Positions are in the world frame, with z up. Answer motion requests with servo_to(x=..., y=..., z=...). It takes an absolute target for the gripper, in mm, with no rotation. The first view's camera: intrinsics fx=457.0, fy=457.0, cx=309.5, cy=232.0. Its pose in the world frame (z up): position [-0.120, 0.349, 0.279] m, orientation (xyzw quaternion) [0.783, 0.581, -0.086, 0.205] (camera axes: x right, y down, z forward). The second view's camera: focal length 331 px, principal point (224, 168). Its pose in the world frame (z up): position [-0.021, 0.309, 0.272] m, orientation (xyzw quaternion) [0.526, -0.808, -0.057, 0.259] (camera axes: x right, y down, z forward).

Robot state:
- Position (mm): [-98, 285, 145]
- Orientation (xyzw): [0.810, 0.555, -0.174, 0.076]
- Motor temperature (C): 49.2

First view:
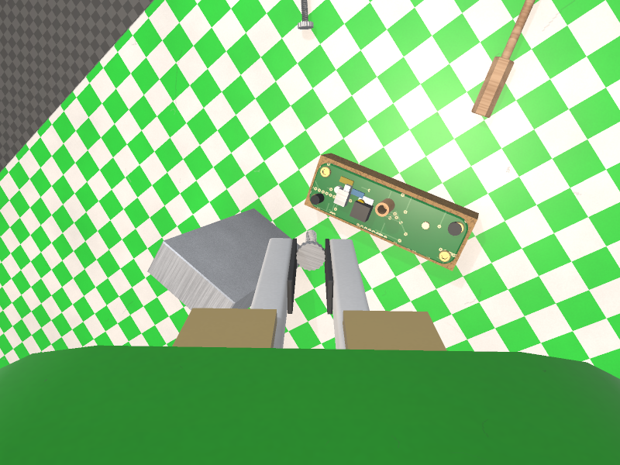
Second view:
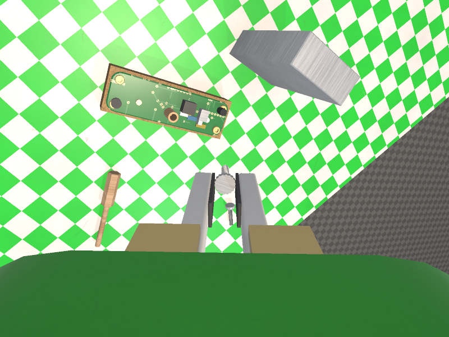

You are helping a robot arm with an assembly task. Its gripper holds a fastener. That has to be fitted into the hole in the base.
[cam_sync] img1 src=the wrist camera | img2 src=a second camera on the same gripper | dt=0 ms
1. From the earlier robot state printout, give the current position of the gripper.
[-98, 285, 145]
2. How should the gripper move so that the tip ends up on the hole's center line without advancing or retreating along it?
servo_to(x=-90, y=289, z=145)
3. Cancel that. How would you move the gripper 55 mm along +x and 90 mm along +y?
servo_to(x=-43, y=375, z=145)
